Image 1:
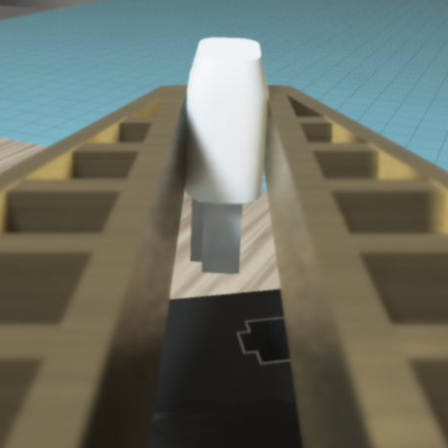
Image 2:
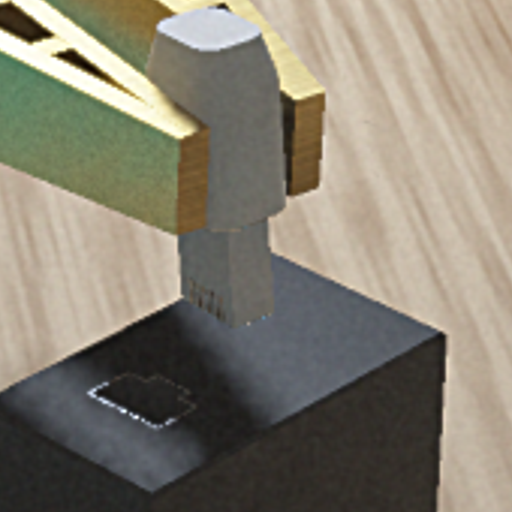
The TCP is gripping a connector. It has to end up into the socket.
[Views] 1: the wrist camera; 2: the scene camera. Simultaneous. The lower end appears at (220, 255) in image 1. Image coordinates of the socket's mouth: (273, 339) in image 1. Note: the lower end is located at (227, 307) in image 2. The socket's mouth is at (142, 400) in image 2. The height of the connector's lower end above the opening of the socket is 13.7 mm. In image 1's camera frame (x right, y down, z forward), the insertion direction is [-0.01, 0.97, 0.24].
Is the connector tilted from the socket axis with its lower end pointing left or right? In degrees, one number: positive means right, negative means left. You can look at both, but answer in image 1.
-2
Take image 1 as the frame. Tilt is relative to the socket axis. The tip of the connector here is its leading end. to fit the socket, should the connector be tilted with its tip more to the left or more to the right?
right
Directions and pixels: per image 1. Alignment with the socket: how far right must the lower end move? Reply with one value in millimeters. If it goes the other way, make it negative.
9.9
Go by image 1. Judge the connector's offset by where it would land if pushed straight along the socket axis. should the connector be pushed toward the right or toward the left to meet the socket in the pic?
toward the right
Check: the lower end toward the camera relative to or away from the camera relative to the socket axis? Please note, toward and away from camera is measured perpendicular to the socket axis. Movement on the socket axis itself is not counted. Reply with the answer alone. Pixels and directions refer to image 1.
Away
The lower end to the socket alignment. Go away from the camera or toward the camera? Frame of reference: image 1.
Toward
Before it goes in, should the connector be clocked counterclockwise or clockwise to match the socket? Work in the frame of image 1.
counterclockwise
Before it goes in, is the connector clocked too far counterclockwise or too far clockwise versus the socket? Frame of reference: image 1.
clockwise
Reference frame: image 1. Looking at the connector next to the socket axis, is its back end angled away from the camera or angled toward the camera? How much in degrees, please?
Toward, 5°
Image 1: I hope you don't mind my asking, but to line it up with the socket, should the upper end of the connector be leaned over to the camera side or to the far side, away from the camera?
Far side
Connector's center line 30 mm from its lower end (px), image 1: (227, 103)
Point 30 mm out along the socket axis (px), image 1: (277, 185)
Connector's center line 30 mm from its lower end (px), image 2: (213, 98)
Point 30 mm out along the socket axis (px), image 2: (144, 202)
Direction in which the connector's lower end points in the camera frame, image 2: [0.06, 0.87, 0.49]
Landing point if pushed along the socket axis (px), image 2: (225, 396)
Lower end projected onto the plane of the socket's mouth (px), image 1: (220, 321)
